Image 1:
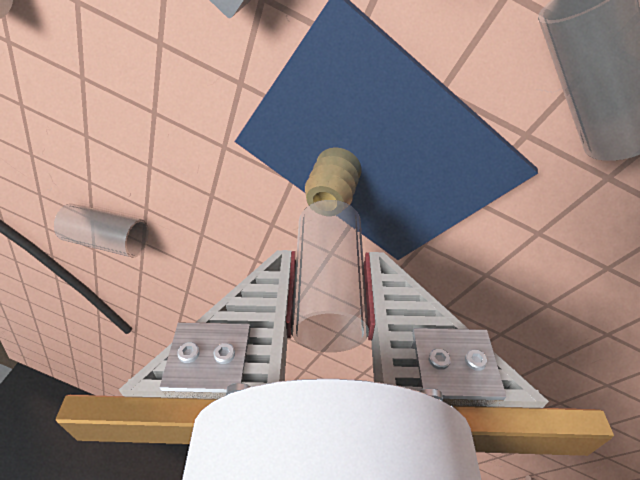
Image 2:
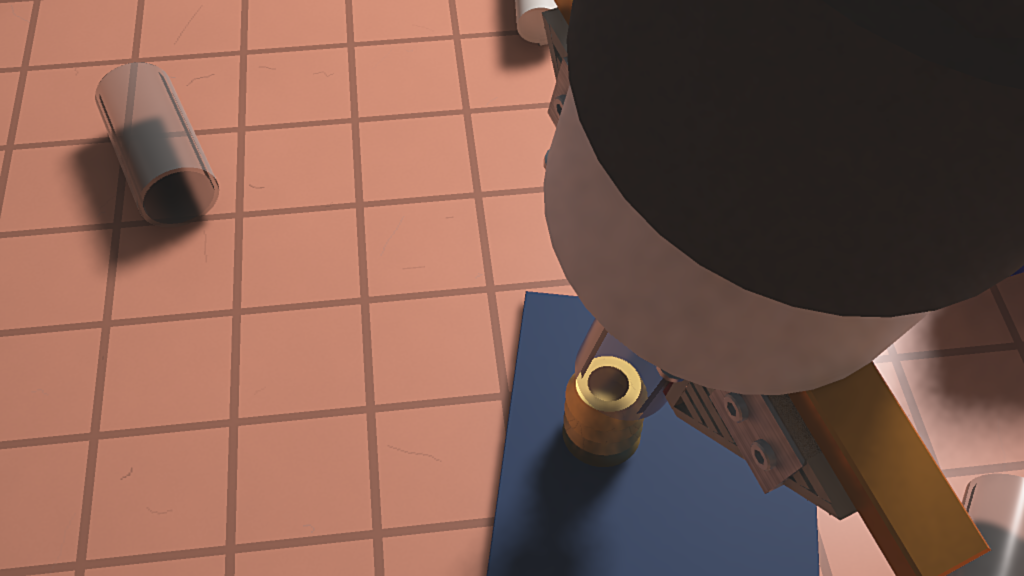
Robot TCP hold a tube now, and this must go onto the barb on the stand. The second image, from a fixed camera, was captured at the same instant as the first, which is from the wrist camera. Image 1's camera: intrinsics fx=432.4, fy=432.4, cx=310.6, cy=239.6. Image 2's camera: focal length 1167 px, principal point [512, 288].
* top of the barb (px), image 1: [324, 201]
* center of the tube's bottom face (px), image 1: [329, 222]
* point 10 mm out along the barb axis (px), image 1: [317, 221]
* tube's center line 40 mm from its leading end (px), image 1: [329, 328]
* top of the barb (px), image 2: [608, 383]
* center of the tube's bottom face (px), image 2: [624, 372]
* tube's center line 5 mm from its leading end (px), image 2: [630, 363]
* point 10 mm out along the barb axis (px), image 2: [612, 356]
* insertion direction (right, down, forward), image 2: [-0.01, 0.60, 0.80]
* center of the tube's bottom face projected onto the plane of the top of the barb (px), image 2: [620, 398]
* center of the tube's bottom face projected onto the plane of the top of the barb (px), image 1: [336, 203]
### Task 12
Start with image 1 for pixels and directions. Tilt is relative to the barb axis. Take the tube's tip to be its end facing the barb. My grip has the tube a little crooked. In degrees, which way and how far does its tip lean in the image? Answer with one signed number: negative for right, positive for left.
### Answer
14°
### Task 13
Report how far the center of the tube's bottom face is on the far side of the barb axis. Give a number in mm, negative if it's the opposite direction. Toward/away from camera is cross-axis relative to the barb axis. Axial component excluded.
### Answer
-1
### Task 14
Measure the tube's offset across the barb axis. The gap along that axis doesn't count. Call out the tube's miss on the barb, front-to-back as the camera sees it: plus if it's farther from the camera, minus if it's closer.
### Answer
-1 mm
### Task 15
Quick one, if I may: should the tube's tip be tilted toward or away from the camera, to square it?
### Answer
Toward
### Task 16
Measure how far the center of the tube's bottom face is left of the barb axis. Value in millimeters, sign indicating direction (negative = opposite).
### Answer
-4
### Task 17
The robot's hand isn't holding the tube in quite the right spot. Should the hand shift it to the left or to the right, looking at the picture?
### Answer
It should shift it to the left.
